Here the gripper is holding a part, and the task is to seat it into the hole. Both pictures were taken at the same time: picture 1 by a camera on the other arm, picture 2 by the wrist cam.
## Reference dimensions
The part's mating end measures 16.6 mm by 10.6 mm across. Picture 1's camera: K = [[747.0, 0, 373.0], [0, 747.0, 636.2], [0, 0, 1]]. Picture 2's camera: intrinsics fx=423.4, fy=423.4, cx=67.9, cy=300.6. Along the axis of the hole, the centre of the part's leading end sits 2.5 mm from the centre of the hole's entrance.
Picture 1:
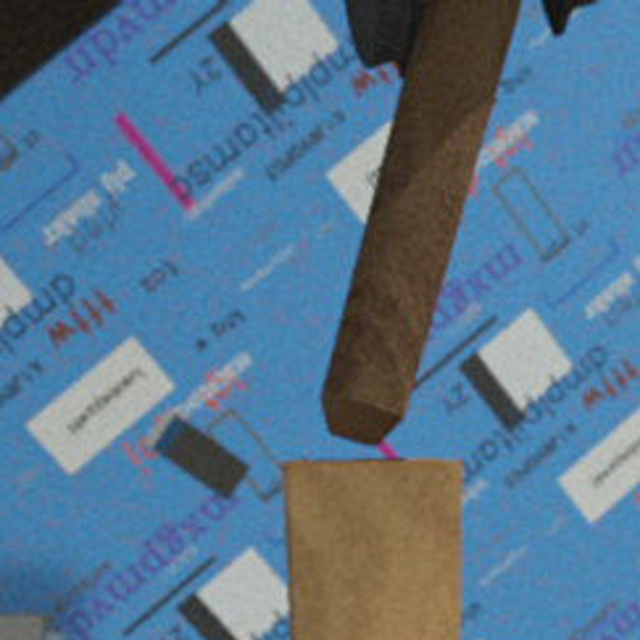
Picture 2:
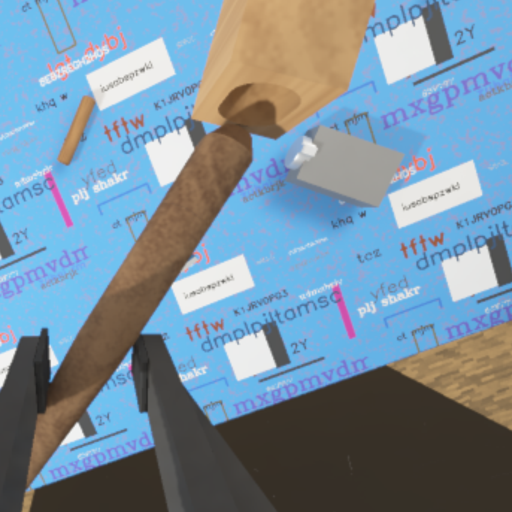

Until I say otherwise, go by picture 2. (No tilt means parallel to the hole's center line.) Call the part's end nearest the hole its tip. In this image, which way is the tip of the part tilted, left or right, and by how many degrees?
Right, 17 degrees
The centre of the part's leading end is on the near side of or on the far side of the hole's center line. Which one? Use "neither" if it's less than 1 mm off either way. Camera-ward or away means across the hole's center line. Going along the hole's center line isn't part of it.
Far side
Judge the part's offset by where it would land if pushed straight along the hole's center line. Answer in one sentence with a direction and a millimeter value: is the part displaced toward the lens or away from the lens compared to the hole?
It is displaced 9 mm away from the lens.
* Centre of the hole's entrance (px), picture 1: (361, 460)
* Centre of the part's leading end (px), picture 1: (352, 439)
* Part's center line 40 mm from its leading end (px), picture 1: (441, 113)
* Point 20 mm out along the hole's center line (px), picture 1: (357, 279)
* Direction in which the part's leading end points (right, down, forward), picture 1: [-0.27, 0.94, 0.18]
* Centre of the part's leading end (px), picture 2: (234, 136)
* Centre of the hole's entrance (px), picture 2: (256, 106)
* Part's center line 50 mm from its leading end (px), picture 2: (102, 341)
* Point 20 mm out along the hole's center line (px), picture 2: (225, 214)
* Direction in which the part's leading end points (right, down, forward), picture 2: [0.53, -0.84, -0.09]
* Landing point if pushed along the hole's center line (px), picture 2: (237, 124)
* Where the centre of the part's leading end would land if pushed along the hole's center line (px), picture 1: (353, 459)
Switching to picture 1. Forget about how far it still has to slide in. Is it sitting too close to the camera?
No
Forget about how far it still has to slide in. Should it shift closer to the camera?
Yes
